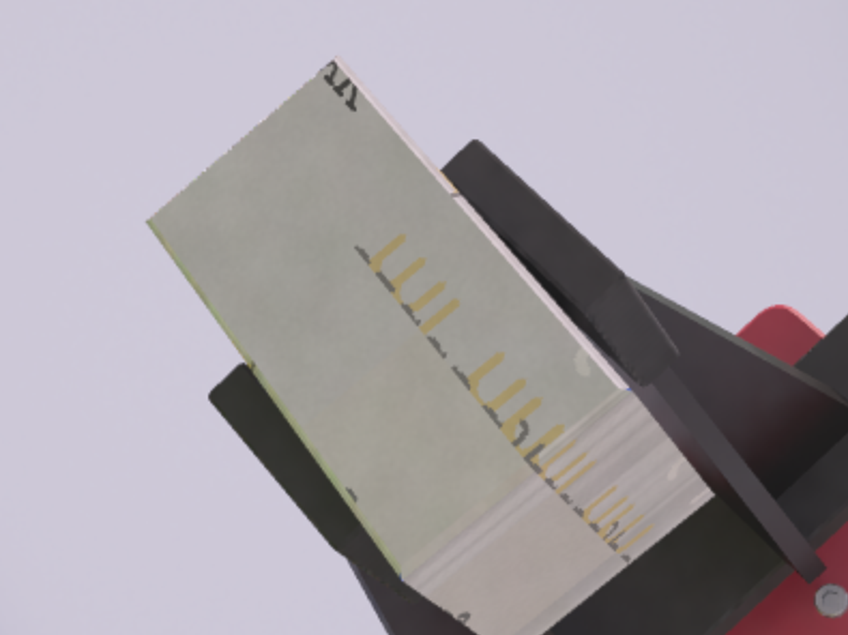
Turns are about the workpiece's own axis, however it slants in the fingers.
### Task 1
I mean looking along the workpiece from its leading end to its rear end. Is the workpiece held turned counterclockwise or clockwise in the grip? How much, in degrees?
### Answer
Clockwise, 4°
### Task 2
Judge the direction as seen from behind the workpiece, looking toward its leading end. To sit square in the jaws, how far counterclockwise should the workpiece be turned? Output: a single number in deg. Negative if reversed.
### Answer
-4
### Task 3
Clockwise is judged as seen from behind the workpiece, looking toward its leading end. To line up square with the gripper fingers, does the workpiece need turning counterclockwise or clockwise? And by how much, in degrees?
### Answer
Clockwise, 4°
